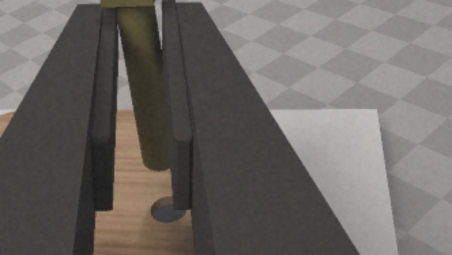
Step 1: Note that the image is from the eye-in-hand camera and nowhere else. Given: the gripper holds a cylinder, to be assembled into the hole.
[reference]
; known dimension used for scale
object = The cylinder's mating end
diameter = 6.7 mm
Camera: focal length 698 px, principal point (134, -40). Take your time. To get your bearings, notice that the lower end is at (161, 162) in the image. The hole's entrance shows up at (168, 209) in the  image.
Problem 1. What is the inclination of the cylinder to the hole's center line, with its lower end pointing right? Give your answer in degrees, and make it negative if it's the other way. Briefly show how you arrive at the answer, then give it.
Lower end at (161, 162)
30 mm back along its center line: (137, 19)
If it were straight, that would be at (135, 19)
The difference has a component of 1.6 px right
At about 5.93 px/mm, that's 1.6 / 5.93 = 0.3 mm
Its upper end leans asin(0.3 / 30) = 1° that way, so its lower end points left
Final answer: -1
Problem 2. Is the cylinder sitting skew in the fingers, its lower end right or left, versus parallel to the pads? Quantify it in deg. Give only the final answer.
8 deg right
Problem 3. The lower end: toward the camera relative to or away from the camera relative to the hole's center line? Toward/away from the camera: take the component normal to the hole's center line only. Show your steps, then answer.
Lower end at (161, 162), hole at (168, 209)
Gap along the axis ≈ 8.7 mm
Pushed straight in, it lands at (167, 199)
Its miss has a component of 9.4 px away from the camera
Scale that way ≈ 3.75 px/mm
Offset = 9.4 / 3.75 = 2.5 mm
Final answer: Away
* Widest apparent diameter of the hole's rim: 37 px
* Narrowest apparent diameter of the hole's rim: 26 px
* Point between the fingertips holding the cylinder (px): (139, 27)
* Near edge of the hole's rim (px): (171, 222)
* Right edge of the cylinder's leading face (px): (174, 160)
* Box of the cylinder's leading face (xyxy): [148, 153, 174, 171]
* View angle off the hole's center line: 48 deg
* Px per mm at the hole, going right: 5.4
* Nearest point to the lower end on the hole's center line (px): (162, 171)
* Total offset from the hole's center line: 2.5 mm
